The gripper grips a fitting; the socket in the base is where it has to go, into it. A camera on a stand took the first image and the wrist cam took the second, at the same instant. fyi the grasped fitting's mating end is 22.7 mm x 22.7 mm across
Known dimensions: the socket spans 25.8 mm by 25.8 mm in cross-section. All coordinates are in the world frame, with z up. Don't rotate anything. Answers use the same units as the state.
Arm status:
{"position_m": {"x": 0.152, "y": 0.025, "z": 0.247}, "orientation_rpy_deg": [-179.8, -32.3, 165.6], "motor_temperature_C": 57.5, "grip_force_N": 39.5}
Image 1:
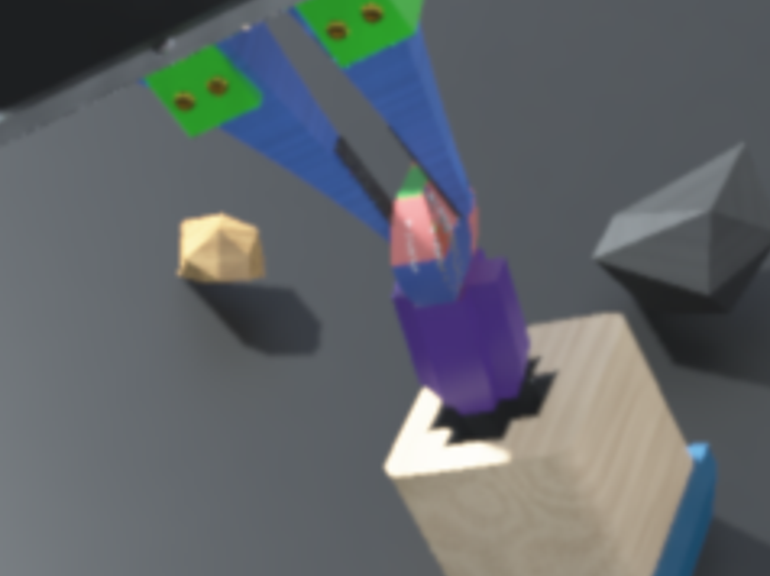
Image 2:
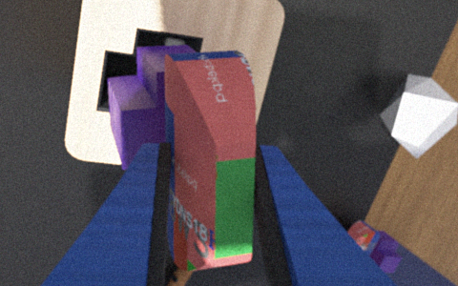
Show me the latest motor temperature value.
57.5 C
